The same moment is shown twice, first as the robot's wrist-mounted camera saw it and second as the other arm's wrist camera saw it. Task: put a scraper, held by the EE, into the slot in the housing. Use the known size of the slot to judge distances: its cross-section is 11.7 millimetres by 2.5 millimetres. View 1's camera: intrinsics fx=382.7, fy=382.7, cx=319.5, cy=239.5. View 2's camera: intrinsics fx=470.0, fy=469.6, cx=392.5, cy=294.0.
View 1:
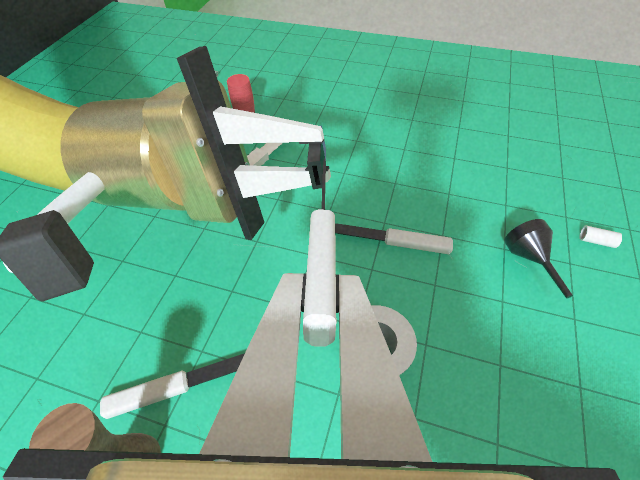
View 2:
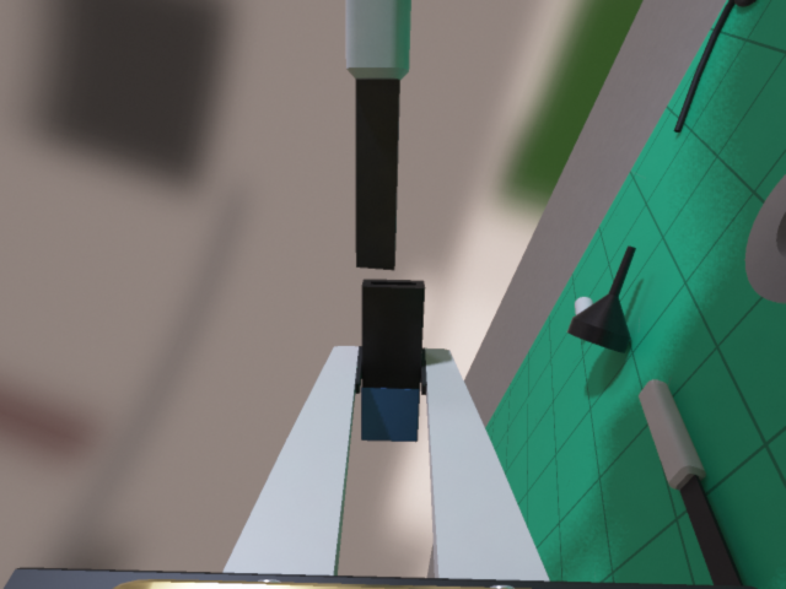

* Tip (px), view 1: (324,167)
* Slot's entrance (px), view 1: (316,175)
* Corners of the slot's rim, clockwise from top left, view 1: (311,165), (316,165), (320,184), (316,185)
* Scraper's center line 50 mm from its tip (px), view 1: (322,226)
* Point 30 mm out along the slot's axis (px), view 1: (314,207)
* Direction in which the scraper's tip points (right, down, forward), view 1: [0.02, -0.62, 0.78]
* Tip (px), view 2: (375,268)
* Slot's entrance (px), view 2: (393,283)
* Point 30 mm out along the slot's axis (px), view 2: (396,163)
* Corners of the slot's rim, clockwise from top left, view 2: (371,281), (415,282), (416,285), (370,284)
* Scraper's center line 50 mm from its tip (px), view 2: (378,63)
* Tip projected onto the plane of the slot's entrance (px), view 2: (375,277)
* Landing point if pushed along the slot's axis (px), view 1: (324,165)

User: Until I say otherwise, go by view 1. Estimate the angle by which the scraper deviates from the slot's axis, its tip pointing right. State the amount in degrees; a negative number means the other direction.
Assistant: 0

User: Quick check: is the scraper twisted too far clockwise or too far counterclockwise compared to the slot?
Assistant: clockwise

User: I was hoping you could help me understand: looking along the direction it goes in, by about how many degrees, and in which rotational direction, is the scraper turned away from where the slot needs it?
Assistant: 11° clockwise

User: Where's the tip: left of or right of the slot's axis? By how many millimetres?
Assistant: Right, 4.0 mm

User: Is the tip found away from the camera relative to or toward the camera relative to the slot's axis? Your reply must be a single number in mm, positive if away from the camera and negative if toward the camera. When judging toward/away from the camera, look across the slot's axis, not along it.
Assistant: -6.0

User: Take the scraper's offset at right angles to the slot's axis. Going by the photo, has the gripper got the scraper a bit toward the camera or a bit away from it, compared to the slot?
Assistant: A bit toward the camera, 6.0 mm.

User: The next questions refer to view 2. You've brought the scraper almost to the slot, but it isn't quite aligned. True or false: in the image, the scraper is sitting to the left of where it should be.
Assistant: True

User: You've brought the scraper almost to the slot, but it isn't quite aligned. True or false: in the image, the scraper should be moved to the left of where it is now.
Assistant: False
